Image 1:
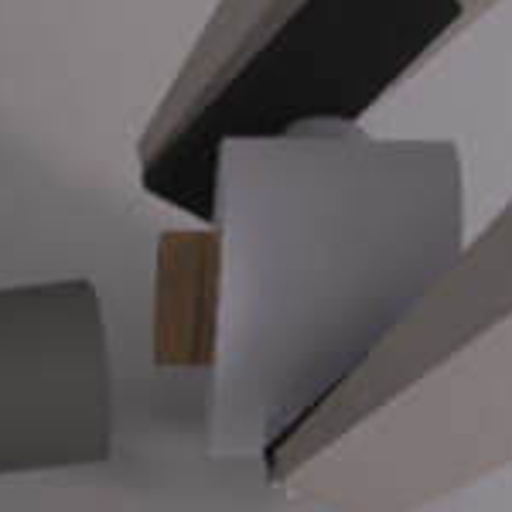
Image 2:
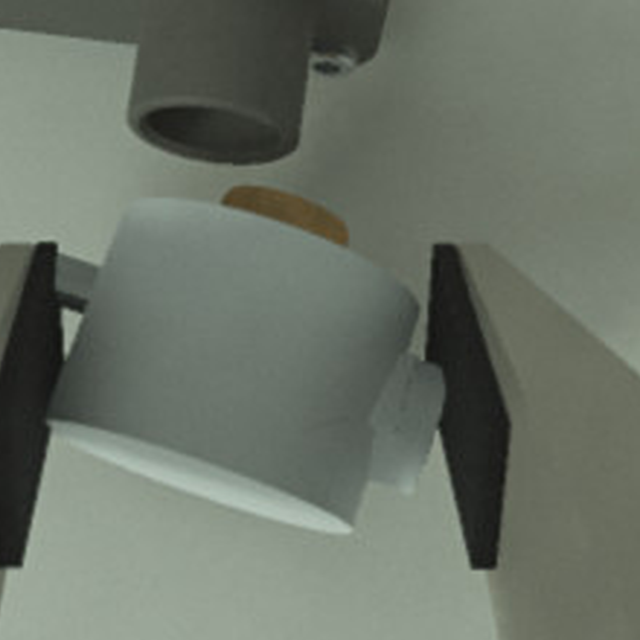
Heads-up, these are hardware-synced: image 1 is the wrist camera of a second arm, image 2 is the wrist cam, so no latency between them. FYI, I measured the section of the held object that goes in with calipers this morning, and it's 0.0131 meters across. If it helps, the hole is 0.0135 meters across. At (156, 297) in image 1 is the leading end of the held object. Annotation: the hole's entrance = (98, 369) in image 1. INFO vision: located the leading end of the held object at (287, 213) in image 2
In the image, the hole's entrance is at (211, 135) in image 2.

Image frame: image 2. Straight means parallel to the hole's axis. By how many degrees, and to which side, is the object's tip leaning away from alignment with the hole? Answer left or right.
11 degrees, right
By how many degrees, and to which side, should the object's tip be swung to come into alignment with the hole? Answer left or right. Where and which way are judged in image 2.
11 degrees, left
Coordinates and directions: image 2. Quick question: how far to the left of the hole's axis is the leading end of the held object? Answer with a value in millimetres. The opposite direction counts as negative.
-8.5
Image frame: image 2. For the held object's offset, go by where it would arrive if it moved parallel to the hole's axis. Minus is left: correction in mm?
-8.5 mm
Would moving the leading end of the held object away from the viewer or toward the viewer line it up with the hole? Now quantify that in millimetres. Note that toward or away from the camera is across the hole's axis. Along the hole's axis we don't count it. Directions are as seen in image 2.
away, 0.4 mm
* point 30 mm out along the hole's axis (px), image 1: (405, 332)
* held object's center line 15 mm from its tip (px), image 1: (309, 300)
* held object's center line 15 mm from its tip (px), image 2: (238, 355)
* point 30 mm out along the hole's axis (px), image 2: (167, 432)
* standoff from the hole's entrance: 7.1 mm
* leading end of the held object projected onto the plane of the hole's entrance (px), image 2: (296, 145)
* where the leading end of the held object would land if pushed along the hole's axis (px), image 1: (85, 306)
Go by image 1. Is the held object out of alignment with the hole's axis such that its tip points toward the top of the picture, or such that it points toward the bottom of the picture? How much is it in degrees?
up, 8 deg
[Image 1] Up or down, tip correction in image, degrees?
Down 8°
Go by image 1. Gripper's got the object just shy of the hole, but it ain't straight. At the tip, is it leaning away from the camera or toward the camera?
Away
